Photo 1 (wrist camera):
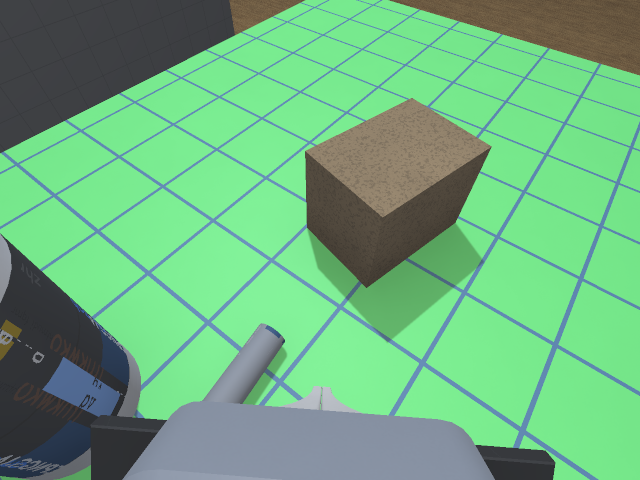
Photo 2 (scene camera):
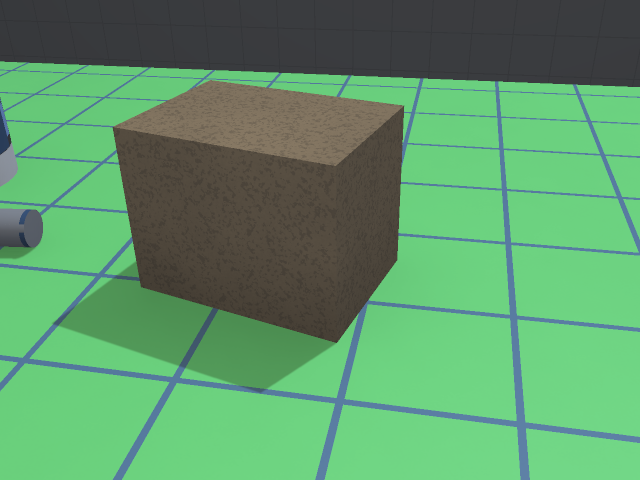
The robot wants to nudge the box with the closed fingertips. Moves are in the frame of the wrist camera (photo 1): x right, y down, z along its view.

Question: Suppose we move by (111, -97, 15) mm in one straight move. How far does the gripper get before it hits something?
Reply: All the way

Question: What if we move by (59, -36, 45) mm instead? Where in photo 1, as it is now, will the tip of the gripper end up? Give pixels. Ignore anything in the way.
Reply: (428, 292)

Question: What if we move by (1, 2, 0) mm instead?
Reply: (323, 397)

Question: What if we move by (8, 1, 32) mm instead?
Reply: (337, 368)

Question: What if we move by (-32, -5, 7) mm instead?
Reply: (248, 375)

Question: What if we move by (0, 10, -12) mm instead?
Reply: (321, 430)

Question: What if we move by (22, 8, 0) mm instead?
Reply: (374, 409)
